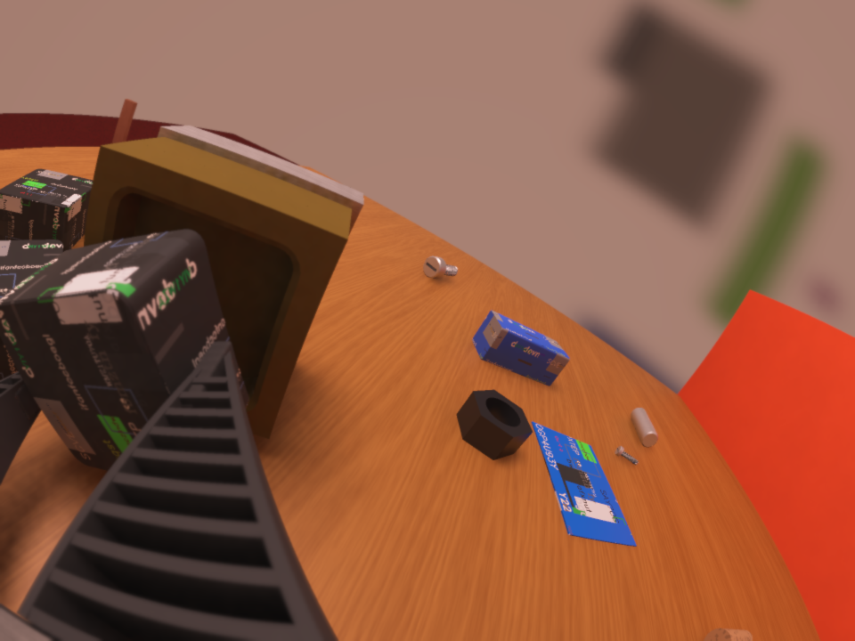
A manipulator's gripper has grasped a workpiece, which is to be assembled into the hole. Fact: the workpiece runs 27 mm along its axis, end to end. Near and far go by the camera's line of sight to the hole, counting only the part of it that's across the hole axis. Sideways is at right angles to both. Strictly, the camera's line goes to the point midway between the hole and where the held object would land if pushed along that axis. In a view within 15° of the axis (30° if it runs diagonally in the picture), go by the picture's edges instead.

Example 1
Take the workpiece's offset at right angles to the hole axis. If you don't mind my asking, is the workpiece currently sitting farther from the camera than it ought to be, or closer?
farther
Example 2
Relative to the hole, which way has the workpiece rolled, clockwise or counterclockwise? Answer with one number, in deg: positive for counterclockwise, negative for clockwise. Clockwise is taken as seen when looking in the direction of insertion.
27.2
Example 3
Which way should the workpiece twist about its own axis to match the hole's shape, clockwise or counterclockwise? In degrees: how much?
Clockwise, 27.2°
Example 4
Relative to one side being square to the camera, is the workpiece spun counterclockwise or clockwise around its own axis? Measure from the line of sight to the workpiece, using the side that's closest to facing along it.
Clockwise
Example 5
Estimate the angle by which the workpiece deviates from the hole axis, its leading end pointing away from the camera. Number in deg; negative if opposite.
-6.0
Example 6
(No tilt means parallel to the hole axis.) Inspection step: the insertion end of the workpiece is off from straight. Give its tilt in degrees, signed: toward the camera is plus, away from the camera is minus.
6.0°
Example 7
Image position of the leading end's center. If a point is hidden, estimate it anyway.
[147, 330]
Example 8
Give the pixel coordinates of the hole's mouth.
[180, 312]
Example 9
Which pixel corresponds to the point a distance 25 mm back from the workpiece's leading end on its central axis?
[94, 398]
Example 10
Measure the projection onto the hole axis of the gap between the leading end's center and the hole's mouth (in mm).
6.9 mm
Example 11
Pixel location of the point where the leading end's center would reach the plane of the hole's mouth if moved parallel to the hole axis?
[158, 317]
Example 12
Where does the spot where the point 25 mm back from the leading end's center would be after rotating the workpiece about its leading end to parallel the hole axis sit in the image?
[98, 394]
